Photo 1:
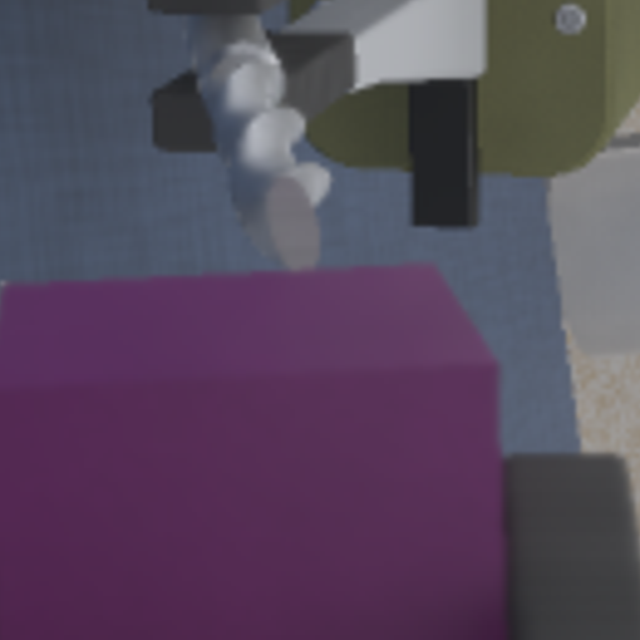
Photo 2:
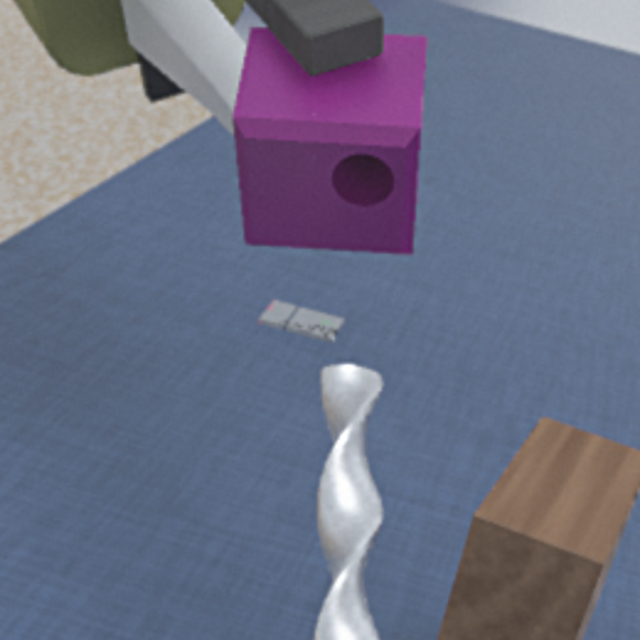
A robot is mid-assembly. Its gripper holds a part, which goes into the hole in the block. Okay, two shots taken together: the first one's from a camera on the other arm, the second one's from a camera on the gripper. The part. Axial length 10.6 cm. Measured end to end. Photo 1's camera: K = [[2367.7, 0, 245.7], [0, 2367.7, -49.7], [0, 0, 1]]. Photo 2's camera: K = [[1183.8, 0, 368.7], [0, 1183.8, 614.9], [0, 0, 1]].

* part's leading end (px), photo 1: (294, 225)
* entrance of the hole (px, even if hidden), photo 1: (288, 403)
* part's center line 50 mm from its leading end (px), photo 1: (248, 101)
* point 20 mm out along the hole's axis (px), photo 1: (267, 329)
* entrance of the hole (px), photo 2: (363, 180)
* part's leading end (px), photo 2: (351, 375)
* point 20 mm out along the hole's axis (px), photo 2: (354, 261)
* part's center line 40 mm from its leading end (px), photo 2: (349, 606)
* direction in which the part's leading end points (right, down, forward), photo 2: [0.00, -0.87, 0.50]
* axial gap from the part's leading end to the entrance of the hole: 48.8 mm
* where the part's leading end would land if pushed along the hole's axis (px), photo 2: (374, 160)
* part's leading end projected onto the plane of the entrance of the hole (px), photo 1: (353, 372)
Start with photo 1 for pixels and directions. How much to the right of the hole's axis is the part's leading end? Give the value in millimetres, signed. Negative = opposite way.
+4.7
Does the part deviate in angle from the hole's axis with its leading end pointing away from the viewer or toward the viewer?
away
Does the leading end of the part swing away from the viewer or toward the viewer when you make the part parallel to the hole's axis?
toward
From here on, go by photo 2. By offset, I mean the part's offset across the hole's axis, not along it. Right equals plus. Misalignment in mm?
1.5 mm
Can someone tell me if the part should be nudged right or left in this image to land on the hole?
It should be nudged left.
